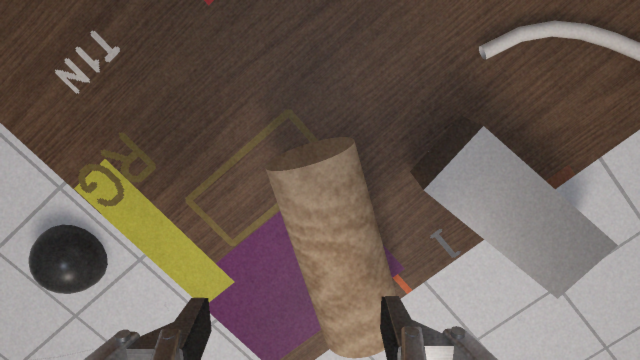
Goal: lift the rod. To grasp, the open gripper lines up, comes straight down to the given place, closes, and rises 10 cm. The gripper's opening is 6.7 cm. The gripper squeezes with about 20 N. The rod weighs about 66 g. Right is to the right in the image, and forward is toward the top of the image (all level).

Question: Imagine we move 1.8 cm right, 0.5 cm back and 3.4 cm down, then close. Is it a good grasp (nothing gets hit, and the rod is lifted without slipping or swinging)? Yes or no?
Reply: Yes

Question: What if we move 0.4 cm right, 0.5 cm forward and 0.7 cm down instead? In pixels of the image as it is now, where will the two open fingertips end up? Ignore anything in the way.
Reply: (222, 293) and (387, 291)
